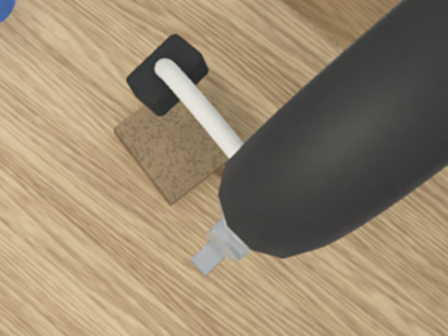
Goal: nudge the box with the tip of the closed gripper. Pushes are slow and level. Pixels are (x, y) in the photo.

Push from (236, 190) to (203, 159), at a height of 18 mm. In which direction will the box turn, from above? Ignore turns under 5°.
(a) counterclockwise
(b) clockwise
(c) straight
c
